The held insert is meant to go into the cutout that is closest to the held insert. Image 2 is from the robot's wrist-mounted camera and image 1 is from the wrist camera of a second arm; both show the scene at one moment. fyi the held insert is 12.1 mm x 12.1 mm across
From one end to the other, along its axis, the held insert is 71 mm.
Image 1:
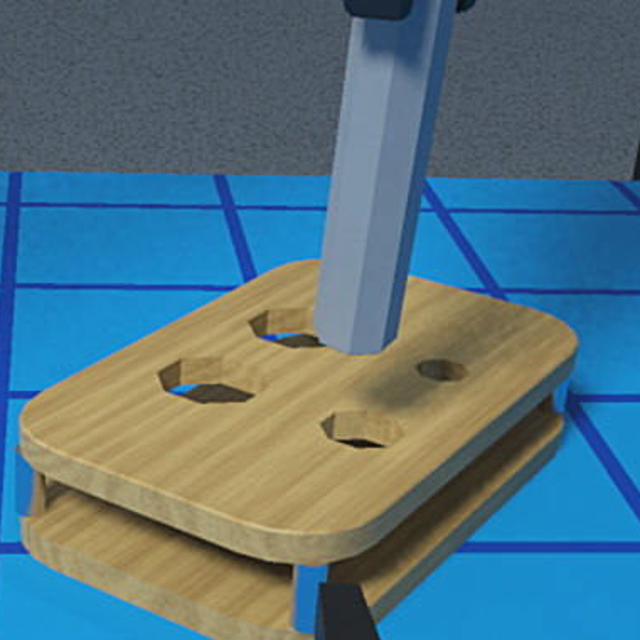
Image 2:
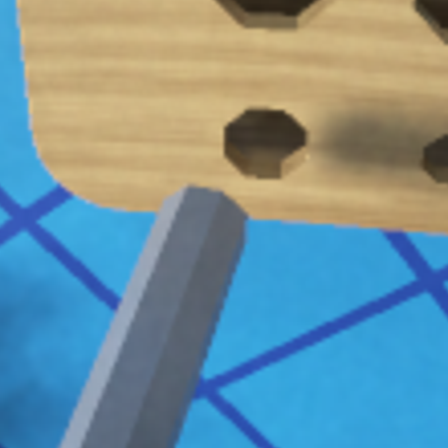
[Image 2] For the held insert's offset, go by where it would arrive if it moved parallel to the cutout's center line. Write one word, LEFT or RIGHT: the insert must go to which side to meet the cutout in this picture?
RIGHT

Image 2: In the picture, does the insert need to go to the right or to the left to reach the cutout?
It needs to go to the right.

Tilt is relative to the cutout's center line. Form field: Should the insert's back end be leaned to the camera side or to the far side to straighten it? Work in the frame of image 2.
The back end should be leaned 8° to the camera side.

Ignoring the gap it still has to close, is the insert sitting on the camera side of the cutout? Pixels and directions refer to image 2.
No

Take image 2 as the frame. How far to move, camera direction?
1 mm toward the camera.

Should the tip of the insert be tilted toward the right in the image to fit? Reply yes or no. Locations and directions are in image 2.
no

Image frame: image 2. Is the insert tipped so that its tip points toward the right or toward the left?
Its tip points toward the right.
